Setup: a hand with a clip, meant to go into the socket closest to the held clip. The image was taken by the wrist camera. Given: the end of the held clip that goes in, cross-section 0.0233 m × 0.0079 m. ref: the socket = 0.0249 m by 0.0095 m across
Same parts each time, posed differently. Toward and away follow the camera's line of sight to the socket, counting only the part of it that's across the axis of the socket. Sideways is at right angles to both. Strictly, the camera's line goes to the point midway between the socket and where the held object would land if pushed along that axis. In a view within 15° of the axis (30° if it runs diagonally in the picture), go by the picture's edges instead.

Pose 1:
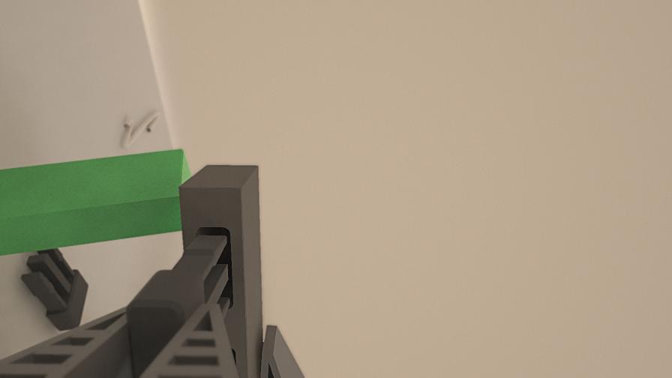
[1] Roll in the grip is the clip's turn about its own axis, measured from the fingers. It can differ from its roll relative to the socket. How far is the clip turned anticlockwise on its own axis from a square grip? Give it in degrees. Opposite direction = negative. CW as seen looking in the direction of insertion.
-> 0

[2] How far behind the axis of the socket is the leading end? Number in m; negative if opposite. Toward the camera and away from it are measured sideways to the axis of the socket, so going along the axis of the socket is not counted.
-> 0.0000

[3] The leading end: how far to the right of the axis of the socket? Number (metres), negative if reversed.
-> 0.0000

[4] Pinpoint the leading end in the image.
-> x=214, y=270

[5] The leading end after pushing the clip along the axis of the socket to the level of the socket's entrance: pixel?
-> x=215, y=269

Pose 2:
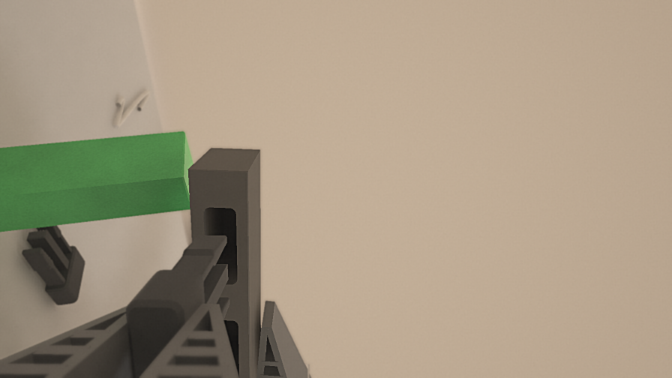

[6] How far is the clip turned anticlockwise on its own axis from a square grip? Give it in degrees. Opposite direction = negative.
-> 0

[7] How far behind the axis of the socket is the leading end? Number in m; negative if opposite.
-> 0.0022

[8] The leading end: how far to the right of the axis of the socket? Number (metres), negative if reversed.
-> 0.0012

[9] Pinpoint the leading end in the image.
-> x=214, y=270

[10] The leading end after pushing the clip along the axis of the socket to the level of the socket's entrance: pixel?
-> x=221, y=254
